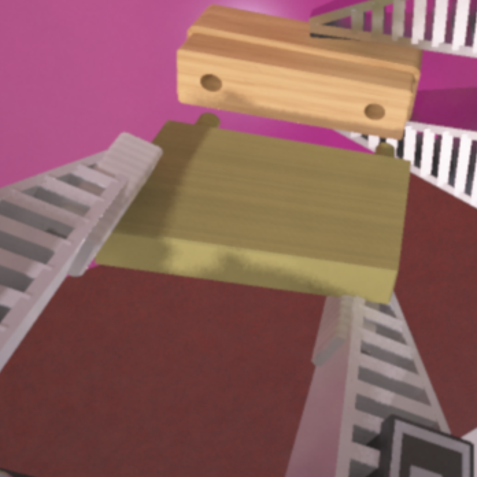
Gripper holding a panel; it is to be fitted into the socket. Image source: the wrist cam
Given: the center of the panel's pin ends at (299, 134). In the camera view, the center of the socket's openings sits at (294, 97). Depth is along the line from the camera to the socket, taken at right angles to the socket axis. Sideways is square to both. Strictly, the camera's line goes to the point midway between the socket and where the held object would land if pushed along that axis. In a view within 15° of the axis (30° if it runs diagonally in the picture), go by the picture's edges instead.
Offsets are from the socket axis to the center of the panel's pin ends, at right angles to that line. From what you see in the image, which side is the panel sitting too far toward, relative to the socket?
The right

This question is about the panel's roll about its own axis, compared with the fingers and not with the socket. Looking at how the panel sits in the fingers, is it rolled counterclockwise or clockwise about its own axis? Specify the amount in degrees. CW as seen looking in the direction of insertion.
22.1° counterclockwise

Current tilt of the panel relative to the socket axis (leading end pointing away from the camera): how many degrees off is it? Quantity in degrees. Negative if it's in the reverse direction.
0.1

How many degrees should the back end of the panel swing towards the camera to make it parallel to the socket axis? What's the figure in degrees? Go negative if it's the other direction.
-0.1
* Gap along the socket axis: 12.5 mm
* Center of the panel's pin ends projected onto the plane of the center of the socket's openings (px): (311, 103)
